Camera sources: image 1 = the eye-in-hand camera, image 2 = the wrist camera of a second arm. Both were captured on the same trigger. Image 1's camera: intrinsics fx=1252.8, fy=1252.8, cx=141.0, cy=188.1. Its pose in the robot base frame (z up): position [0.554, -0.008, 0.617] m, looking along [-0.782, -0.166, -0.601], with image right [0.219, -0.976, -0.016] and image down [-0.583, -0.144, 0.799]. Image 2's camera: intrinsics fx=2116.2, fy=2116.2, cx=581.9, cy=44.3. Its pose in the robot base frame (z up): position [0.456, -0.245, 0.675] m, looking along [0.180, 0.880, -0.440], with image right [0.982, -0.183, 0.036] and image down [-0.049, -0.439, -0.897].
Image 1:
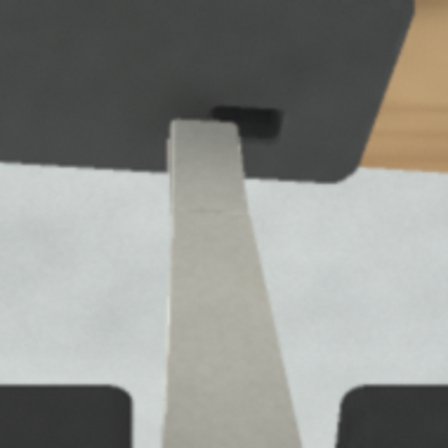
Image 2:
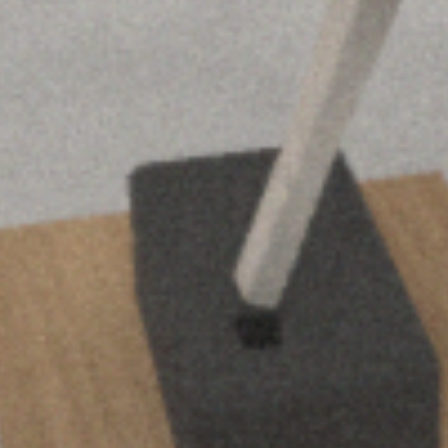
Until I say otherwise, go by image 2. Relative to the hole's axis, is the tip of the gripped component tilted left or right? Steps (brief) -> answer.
Tip at [255, 290]
30 mm back along its center line: [340, 63]
If it were straight, that would be at [246, 60]
The difference has a component of 94.3 px right
At about 9.07 px/mm, that's 94.3 / 9.07 = 10.4 mm
Its tail end leans asin(10.4 / 30) = 20° that way, so its tip points left
=> Left

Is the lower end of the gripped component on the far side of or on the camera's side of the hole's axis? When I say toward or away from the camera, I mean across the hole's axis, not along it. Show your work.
Image 2: tip at [255, 290], hole at [259, 329]
Image 1: tip at [202, 138], hole at [246, 125]
Let g be the gap along the axis, d the offset away from image 2's camera, and s the offset to the right in image 2
s ≈ -0.3 mm
In image 2 it looks 4.5 mm out along the axis: 0.83 g + 0.55 d = 4.5
In image 1 it looks -4.3 mm across the axis (right is positive): -0.94 d + 0.34 s = -4.3
Solving: g = 2.5 mm, d = 4.5 mm
=> Far side

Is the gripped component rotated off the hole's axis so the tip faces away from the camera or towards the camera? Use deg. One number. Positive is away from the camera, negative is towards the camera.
-4
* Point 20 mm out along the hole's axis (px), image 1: [253, 295]
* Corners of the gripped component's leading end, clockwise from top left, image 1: [170, 118], [238, 122], [233, 158], [167, 154]
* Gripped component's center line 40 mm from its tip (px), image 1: [225, 420]
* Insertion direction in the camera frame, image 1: [0.02, -0.80, 0.60]
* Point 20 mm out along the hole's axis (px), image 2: [254, 178]
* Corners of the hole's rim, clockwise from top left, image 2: [233, 315], [274, 309], [286, 343], [244, 349]
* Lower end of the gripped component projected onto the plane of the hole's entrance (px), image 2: [256, 307]
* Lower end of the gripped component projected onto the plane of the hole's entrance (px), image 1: [202, 119]

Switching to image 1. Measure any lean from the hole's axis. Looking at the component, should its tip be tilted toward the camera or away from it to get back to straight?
toward

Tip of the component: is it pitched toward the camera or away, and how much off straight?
Away, 21°
